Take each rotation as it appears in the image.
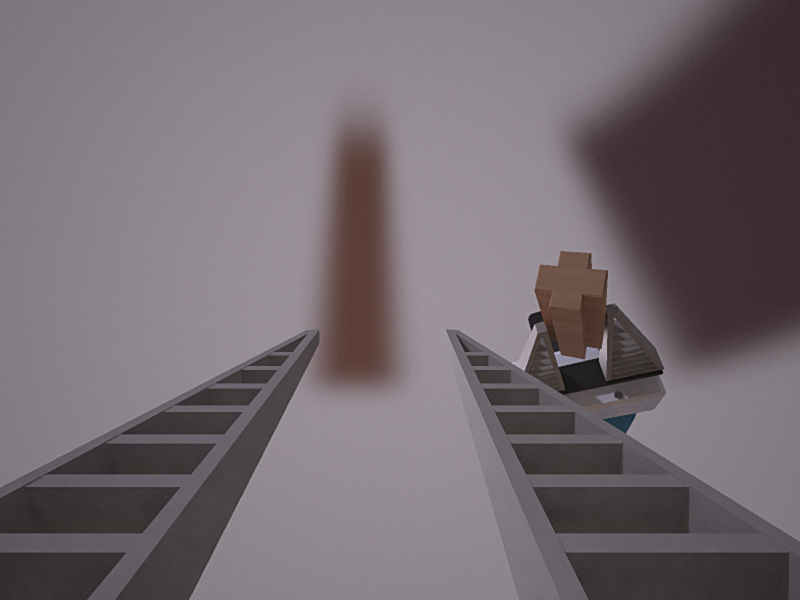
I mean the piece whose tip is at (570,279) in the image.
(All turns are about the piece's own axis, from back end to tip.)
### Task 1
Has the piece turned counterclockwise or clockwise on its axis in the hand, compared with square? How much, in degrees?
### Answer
26 degrees clockwise
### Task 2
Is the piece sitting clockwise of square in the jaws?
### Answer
yes
